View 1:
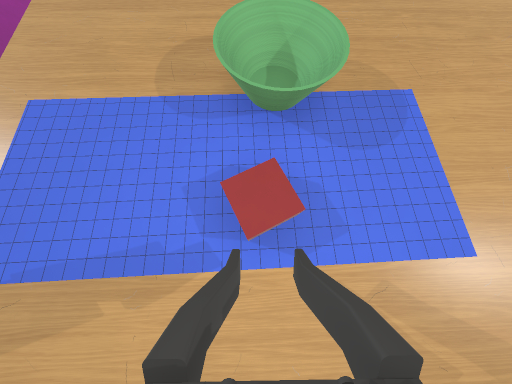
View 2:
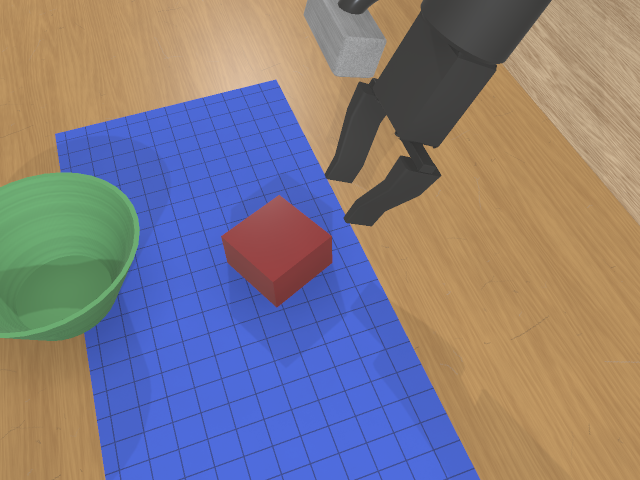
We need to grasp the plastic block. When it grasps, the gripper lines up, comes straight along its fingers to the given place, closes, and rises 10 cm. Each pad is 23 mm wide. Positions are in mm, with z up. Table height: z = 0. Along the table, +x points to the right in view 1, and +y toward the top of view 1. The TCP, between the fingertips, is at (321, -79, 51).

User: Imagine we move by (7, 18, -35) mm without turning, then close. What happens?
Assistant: A finger hits the plastic block on the way in.

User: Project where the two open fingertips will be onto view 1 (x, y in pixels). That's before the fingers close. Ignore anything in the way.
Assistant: (250, 239) and (291, 239)
